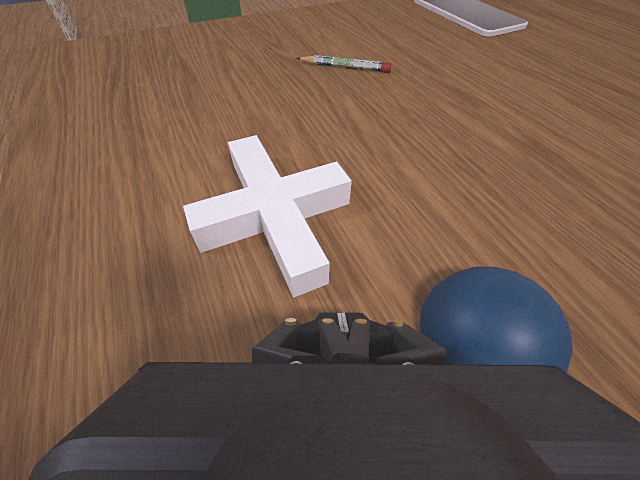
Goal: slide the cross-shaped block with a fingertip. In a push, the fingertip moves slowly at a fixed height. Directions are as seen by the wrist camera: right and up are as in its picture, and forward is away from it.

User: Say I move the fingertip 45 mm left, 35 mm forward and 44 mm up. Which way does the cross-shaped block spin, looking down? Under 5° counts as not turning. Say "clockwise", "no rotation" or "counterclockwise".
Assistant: clockwise
